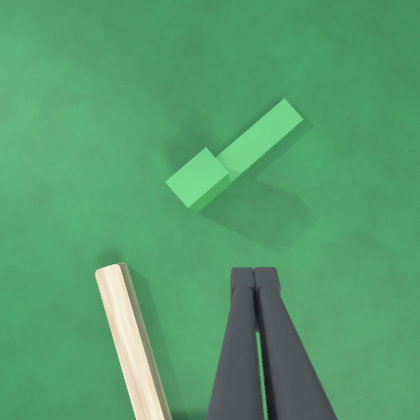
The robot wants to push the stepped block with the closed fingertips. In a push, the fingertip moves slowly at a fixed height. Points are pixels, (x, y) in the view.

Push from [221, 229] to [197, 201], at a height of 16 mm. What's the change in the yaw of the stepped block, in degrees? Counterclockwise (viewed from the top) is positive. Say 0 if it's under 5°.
-14
